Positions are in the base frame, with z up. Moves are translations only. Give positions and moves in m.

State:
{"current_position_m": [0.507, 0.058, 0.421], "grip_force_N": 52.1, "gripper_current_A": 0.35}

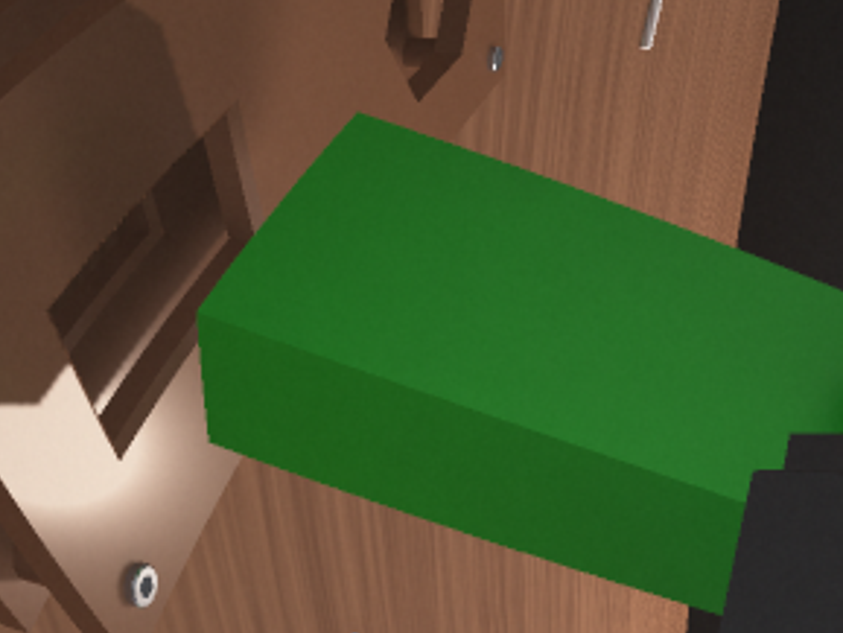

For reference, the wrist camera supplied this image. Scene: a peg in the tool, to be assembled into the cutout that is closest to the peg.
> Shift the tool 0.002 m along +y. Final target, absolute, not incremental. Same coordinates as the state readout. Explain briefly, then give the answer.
Now at [0.507, 0.058, 0.421]
Move by [0.000, 0.002, 0.000]
x: 0.507 + 0.000 = 0.507
y: 0.058 + 0.002 = 0.060
z: 0.421 + 0.000 = 0.421
=> [0.507, 0.060, 0.421]
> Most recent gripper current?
0.35 A
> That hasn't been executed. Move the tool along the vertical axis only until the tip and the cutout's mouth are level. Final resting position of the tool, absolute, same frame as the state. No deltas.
[0.507, 0.058, 0.409]
